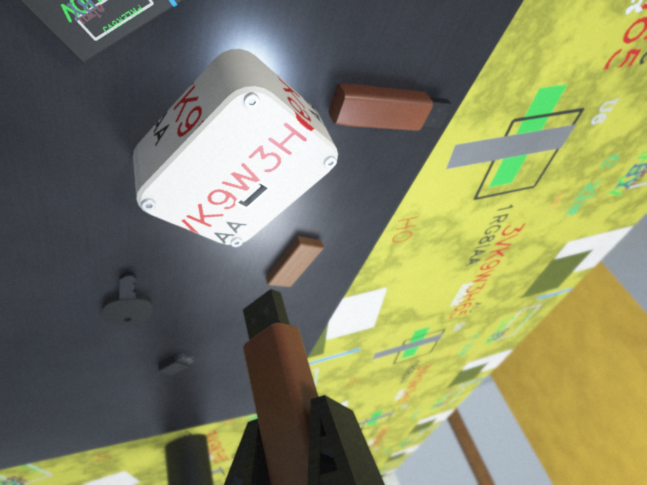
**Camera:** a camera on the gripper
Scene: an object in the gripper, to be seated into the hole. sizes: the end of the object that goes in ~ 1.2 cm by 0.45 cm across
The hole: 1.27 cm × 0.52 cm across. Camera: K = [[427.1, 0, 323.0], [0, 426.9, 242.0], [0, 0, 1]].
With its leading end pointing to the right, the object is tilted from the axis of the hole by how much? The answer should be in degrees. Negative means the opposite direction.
1

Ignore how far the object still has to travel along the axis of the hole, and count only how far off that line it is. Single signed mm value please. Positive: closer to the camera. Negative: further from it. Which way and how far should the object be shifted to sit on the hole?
-9.9

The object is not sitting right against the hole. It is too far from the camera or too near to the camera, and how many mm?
Too near to the camera, by 9.9 mm.

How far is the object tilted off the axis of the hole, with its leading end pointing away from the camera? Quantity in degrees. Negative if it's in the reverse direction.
0

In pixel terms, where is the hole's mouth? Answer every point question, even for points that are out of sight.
(252, 195)

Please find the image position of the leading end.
(261, 300)

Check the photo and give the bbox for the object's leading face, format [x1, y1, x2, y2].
[242, 288, 281, 312]

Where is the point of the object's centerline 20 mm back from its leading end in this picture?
(277, 363)

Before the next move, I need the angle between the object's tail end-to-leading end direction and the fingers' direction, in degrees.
18

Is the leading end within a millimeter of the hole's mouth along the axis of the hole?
No

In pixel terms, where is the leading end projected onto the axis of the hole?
(288, 309)

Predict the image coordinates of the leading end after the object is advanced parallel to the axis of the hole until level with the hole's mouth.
(229, 181)
